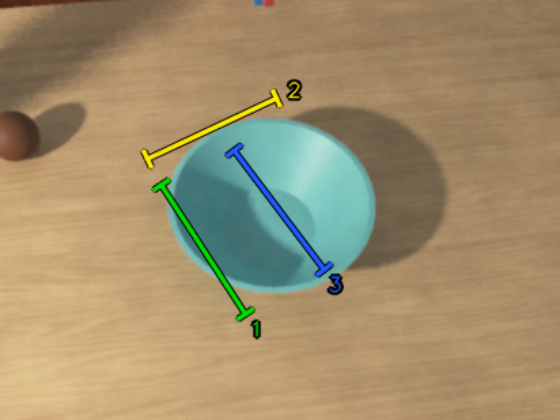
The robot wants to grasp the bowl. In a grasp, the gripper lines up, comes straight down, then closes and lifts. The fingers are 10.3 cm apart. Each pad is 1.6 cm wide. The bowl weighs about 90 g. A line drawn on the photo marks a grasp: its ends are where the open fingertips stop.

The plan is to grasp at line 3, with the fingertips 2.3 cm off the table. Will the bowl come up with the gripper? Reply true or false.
false
